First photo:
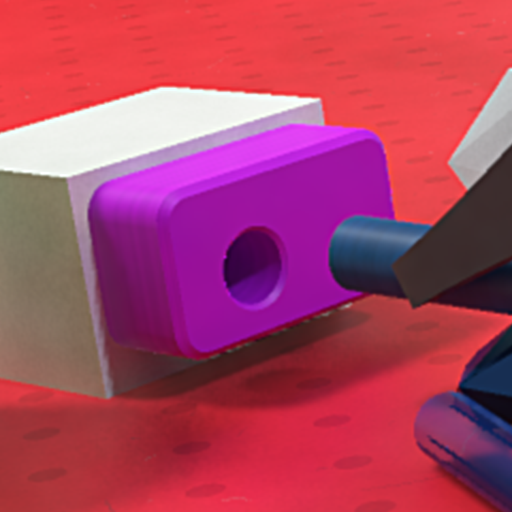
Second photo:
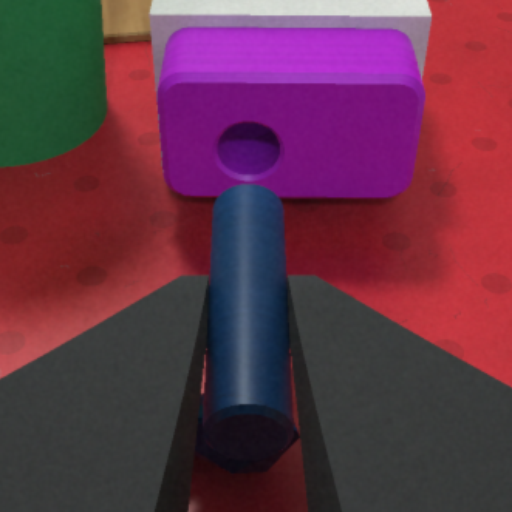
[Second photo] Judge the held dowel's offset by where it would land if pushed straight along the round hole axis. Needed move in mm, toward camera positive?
-4.7 mm
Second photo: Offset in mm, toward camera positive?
4.7 mm
